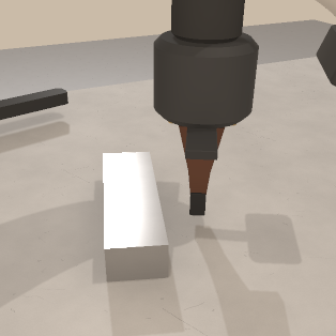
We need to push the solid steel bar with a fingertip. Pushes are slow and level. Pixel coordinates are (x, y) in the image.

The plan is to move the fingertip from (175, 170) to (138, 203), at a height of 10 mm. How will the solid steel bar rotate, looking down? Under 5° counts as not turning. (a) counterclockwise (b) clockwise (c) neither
a
